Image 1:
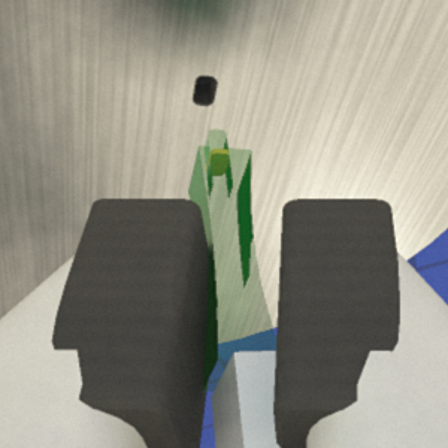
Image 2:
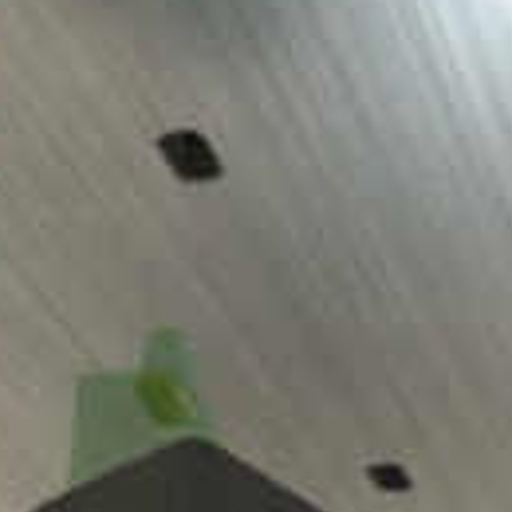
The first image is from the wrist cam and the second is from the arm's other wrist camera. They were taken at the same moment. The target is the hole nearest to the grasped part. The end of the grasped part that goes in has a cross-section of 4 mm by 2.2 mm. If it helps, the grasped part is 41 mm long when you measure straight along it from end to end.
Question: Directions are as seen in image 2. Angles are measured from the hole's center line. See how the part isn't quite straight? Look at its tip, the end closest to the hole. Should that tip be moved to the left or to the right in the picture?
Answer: Left
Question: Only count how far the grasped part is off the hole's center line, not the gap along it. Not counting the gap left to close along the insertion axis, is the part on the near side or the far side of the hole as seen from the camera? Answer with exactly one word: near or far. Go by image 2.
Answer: far
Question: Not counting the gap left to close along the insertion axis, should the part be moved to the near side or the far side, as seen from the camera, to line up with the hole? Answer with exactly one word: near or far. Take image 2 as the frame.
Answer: near
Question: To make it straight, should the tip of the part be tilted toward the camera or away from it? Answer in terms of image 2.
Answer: The tip should be tilted 6° toward the camera.
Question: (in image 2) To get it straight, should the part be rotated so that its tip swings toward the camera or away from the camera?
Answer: Toward the camera
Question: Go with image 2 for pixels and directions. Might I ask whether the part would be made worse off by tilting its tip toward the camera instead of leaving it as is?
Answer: No
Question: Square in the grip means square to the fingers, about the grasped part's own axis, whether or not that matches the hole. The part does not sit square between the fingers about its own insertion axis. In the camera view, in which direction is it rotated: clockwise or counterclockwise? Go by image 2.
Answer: Clockwise
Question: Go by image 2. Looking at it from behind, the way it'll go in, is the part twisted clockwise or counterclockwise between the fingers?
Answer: clockwise
